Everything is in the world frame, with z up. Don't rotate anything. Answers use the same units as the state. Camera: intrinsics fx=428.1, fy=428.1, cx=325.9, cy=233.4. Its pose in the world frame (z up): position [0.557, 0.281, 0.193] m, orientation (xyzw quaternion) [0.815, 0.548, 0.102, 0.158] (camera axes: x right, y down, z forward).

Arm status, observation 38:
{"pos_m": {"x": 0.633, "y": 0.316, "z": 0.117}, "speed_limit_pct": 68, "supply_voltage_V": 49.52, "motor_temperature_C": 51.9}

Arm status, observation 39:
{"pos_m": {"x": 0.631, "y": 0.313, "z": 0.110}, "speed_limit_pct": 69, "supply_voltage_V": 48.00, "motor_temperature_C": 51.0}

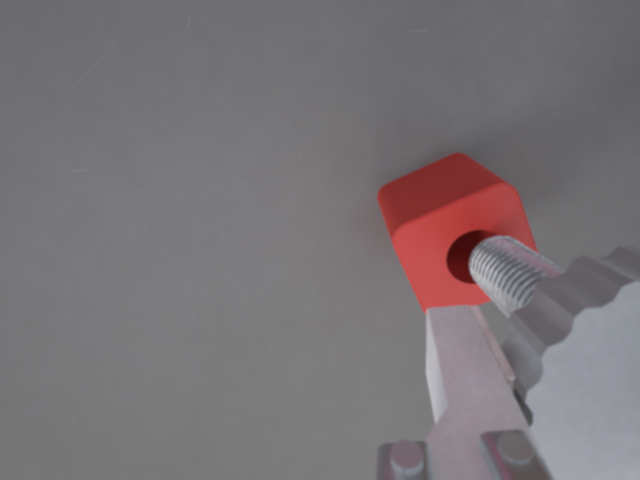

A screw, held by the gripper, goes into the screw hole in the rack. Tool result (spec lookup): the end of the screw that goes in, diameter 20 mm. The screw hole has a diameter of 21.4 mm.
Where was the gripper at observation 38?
{"x": 0.633, "y": 0.316, "z": 0.117}
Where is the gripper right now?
{"x": 0.631, "y": 0.313, "z": 0.110}
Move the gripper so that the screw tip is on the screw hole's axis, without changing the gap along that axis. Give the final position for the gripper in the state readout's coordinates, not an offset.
{"x": 0.630, "y": 0.308, "z": 0.110}
